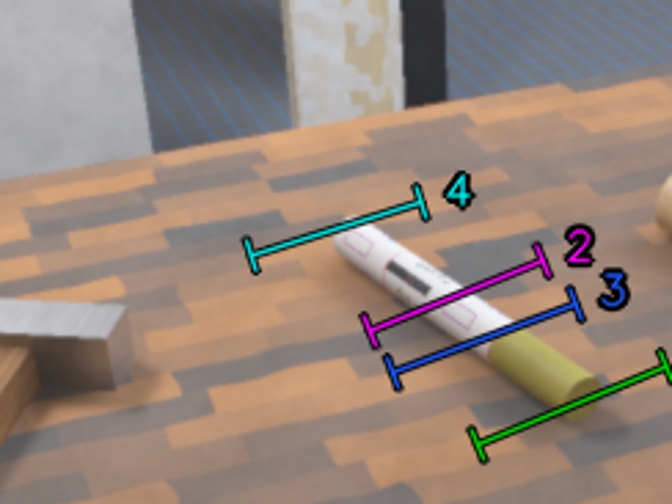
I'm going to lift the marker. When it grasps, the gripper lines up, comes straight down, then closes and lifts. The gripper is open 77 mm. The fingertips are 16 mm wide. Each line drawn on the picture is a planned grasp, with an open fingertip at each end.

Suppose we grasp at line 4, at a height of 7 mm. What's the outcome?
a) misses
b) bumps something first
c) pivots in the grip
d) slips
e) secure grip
a
